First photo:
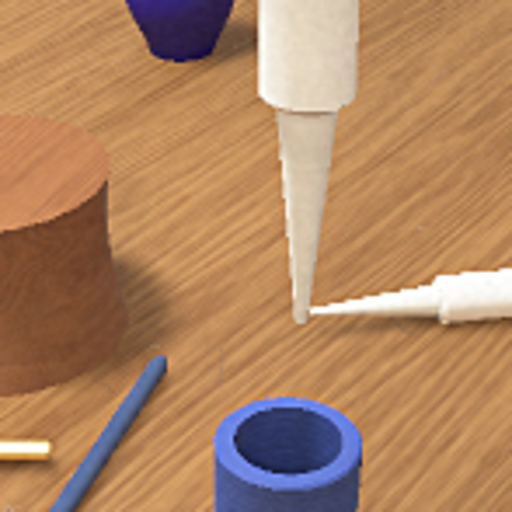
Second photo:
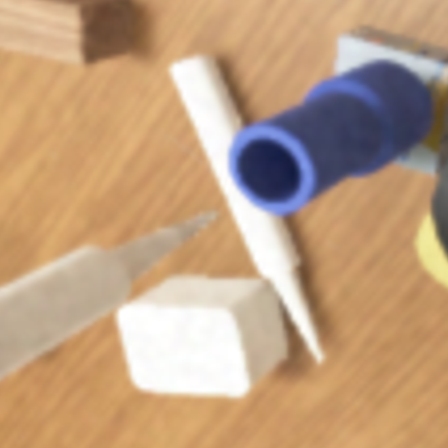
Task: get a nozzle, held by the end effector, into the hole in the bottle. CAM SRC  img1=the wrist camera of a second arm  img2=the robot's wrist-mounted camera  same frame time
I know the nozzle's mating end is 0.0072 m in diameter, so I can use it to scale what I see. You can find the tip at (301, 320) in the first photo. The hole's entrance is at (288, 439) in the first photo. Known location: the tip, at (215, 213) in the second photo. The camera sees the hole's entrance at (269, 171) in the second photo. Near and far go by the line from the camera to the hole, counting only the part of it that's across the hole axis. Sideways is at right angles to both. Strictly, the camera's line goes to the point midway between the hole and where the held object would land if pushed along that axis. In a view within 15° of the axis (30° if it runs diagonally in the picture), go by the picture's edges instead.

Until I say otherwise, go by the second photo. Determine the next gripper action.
It's lined up and straight, so slide it straight in.
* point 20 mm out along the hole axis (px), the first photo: (293, 313)
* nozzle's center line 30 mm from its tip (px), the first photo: (307, 99)
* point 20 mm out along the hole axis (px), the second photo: (210, 202)
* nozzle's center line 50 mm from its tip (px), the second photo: (6, 330)
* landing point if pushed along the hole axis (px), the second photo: (273, 180)
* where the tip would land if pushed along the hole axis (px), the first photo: (296, 449)
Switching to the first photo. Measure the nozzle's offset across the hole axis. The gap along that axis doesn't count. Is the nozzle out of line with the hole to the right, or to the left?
right
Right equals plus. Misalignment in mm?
1 mm
